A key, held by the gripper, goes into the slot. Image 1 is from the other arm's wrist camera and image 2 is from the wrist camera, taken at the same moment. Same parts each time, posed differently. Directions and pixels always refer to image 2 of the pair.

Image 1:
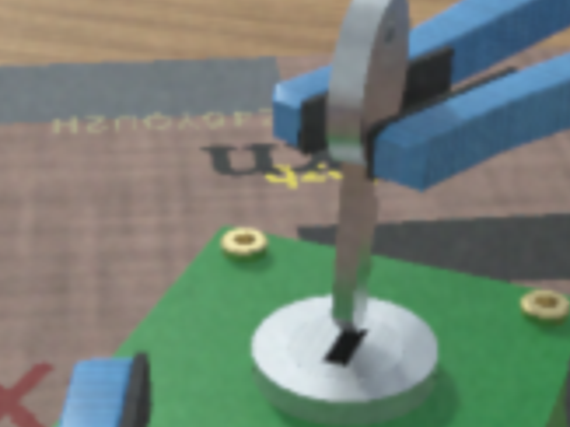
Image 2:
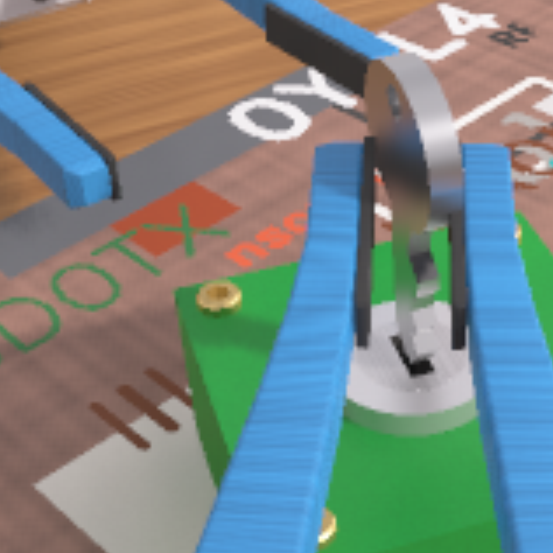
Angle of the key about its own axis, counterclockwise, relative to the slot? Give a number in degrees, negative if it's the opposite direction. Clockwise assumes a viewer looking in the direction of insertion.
2
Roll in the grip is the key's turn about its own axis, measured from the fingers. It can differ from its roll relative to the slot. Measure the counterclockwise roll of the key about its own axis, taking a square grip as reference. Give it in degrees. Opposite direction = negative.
22
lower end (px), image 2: (418, 353)
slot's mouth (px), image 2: (412, 354)
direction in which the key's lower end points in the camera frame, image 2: [0.03, 0.83, 0.55]

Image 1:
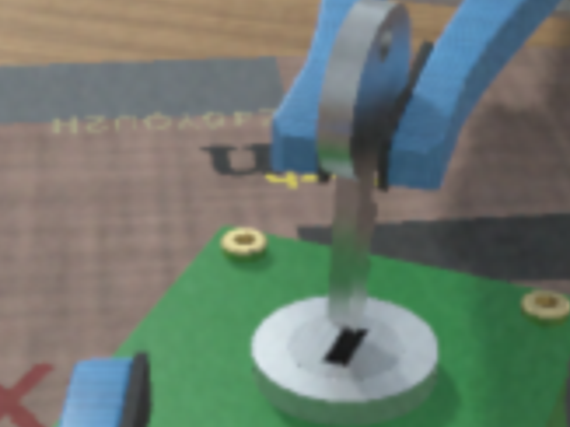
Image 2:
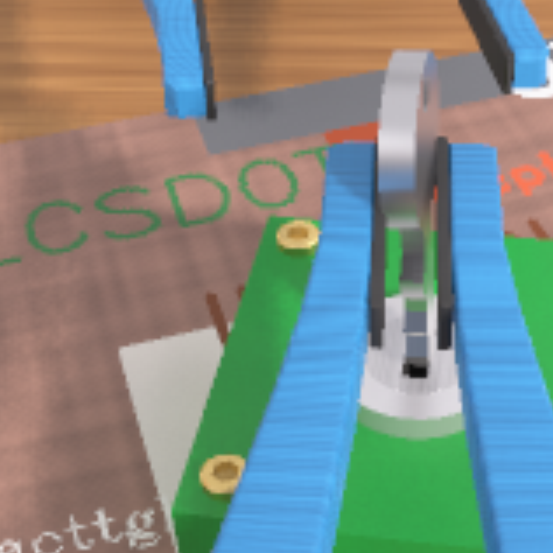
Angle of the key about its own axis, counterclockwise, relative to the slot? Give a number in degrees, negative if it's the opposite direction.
-1
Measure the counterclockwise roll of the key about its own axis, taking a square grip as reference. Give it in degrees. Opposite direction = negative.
-8
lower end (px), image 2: (420, 358)
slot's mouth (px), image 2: (418, 353)
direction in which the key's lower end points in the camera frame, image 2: [0.04, 0.86, 0.52]
